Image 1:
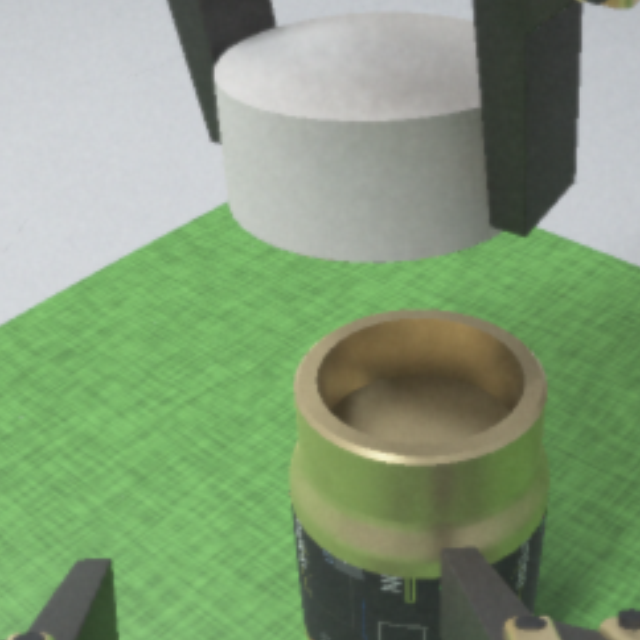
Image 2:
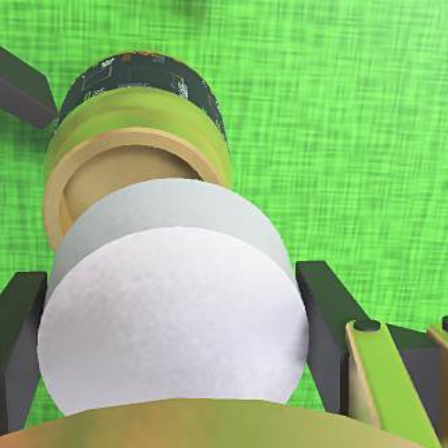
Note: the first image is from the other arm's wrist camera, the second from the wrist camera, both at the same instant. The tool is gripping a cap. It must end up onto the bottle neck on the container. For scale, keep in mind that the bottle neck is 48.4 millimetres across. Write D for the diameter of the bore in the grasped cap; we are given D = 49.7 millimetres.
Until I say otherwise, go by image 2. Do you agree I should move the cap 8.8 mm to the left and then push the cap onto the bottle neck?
Yes. It's already straight, so go ahead.
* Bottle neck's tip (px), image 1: [420, 376]
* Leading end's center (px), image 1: [380, 186]
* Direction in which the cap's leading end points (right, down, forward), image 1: [0.03, 0.77, 0.64]
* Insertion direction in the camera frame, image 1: [0.02, 0.76, 0.65]
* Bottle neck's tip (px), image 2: [136, 216]
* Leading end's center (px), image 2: [172, 288]
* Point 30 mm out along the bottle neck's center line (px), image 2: [133, 272]
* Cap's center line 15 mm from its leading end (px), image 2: [174, 324]
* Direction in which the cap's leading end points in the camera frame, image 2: [-0.12, -0.37, 0.92]
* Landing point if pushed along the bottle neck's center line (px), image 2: [170, 215]
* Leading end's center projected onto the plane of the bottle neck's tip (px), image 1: [383, 360]
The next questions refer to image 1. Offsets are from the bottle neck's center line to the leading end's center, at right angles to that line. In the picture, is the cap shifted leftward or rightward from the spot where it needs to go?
It's shifted leftward.
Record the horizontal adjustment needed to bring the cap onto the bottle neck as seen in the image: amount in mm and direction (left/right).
7.1 mm right
